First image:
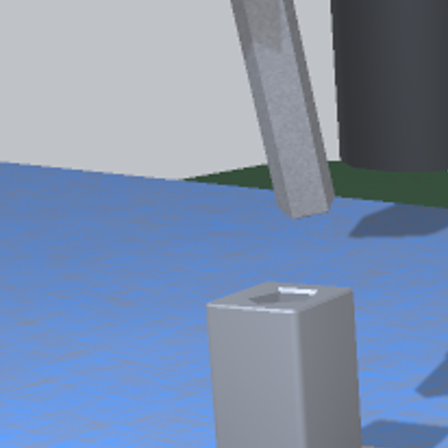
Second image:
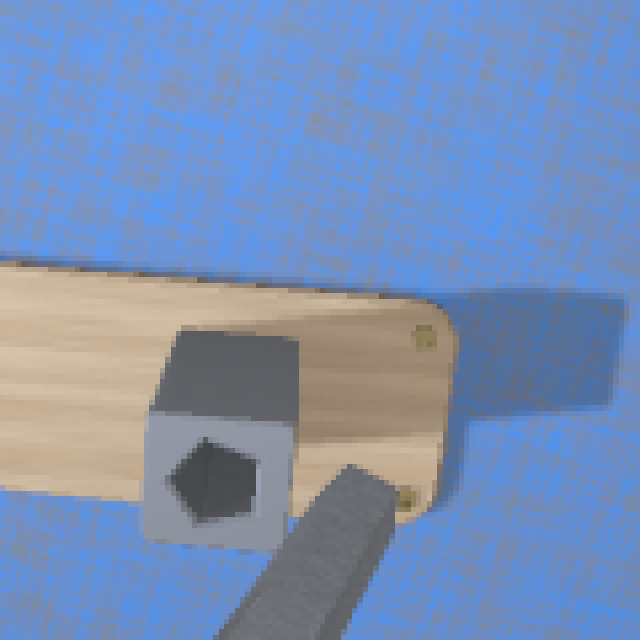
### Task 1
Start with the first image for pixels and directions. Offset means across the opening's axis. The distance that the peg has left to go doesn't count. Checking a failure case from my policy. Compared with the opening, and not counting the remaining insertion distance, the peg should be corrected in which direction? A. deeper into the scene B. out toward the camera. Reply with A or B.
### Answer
B

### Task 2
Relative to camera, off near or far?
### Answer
Far

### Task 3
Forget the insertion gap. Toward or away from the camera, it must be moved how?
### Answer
Toward the camera

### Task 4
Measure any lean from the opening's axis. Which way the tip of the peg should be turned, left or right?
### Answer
It should be turned to the left.

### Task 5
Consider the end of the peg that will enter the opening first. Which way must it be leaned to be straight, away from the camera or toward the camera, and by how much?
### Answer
Toward the camera, 14°

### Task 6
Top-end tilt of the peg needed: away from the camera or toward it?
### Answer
The top end needs tilting 14° away from the camera.

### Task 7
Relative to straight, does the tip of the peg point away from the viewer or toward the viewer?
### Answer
away

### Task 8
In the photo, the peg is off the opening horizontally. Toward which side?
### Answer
The right side

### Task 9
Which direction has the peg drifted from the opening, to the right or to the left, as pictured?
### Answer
It has drifted to the right.

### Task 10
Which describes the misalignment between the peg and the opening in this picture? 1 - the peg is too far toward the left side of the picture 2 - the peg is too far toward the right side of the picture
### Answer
2
